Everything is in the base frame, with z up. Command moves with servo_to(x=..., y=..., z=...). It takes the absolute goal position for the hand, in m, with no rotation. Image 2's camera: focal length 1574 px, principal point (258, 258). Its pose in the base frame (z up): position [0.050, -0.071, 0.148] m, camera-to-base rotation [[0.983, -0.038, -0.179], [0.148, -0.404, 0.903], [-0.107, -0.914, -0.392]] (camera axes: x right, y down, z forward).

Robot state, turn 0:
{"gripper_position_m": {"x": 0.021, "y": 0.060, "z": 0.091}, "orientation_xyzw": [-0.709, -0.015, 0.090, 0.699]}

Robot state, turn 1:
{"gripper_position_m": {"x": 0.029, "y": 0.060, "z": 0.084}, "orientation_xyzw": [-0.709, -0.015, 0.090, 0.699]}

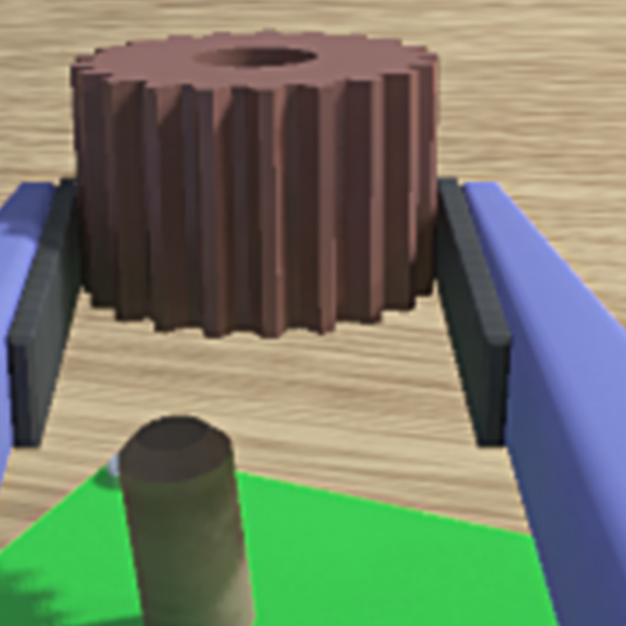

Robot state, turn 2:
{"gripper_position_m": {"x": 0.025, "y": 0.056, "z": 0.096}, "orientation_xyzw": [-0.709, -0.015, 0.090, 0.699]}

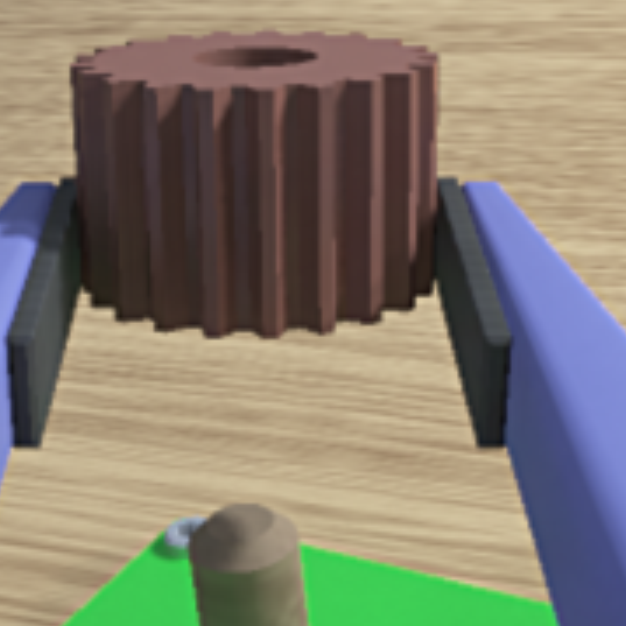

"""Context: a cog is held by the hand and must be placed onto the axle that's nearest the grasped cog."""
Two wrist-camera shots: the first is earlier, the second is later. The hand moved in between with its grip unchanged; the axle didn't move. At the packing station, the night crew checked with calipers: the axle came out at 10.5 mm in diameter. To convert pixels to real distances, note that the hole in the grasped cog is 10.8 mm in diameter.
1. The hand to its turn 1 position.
servo_to(x=0.029, y=0.060, z=0.084)
